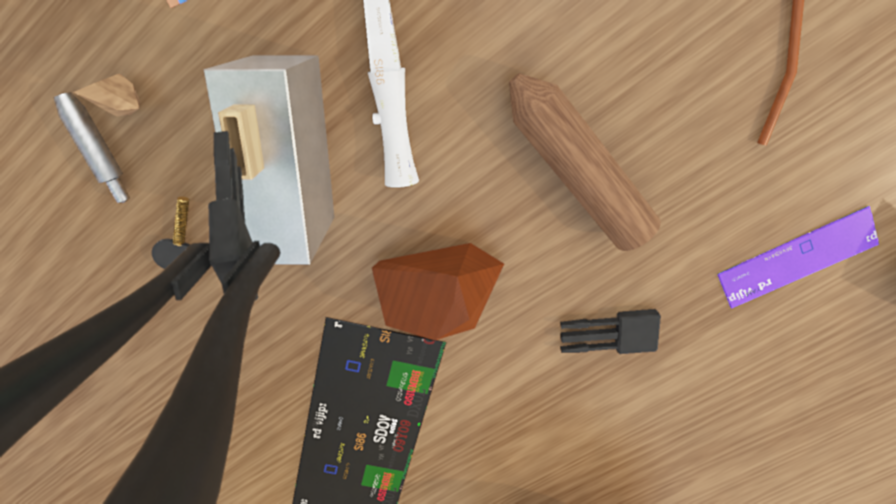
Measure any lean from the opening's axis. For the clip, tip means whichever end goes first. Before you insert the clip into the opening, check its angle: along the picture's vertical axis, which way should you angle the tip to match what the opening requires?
Down
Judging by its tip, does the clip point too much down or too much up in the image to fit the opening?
up
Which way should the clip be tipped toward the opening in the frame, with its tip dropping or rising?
dropping
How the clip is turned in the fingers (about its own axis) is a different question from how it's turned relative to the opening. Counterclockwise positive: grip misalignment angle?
-4°
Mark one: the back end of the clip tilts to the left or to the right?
right
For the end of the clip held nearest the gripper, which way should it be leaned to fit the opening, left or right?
left
